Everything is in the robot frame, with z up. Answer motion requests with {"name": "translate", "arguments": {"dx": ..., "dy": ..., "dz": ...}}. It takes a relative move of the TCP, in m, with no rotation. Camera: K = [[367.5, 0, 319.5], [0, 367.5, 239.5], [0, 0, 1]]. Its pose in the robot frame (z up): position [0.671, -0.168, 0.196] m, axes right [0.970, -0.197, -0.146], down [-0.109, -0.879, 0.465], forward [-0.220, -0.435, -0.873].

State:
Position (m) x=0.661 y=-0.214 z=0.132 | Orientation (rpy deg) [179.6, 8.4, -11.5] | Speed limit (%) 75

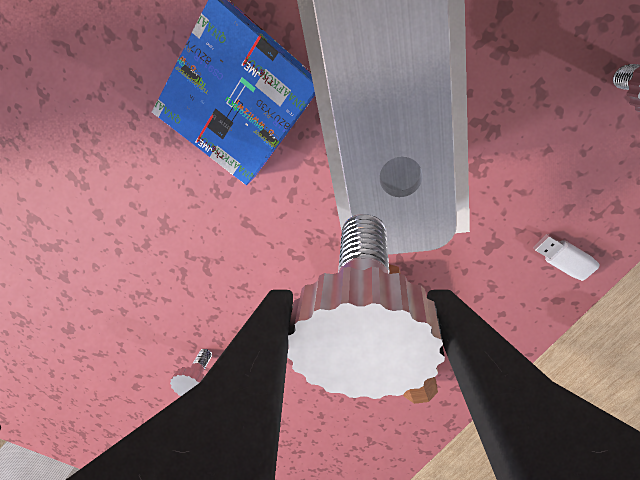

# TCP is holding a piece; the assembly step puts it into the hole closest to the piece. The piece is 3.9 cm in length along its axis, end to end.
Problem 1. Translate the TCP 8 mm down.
{"name": "translate", "arguments": {"dx": 0.000, "dy": 0.000, "dz": -0.008}}
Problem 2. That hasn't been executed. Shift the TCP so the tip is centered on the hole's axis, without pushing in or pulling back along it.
{"name": "translate", "arguments": {"dx": 0.011, "dy": 0.006, "dz": 0.000}}
